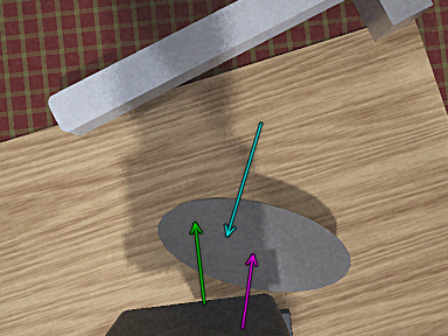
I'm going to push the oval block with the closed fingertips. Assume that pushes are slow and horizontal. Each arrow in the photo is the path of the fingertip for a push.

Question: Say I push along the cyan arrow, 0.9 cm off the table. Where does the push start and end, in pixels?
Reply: From (261, 123) to (227, 235)

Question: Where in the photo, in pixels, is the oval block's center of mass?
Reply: (252, 241)

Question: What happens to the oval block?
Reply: It slides, and turns counterclockwise by about 25° (seen from above).
